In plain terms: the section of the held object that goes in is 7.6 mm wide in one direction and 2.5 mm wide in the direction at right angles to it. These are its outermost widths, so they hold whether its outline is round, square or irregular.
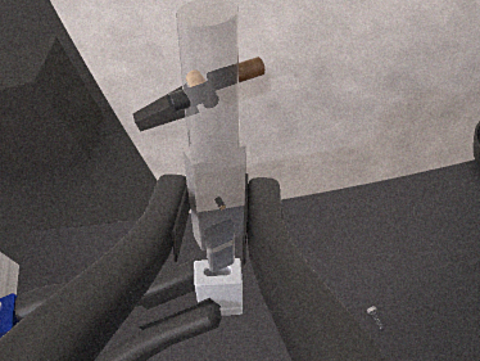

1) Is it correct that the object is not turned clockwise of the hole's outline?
Yes
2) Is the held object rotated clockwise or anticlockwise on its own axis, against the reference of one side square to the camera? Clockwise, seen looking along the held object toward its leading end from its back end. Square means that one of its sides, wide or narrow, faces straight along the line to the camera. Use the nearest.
Anticlockwise
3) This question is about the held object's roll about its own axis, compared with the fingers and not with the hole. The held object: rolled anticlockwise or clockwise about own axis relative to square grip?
Anticlockwise
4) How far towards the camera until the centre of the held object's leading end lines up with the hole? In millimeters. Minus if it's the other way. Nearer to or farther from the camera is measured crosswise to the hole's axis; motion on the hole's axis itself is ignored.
-2.9
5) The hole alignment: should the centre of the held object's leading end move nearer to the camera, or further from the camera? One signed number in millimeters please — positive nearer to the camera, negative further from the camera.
-2.9
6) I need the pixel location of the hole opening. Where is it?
(217, 271)
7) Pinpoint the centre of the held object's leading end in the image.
(221, 265)
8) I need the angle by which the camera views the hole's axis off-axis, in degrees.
30
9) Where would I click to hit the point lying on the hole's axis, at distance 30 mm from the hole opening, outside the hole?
(212, 210)
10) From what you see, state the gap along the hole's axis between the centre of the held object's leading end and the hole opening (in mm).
8.4
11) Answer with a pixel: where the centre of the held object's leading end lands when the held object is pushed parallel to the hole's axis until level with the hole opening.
(222, 279)
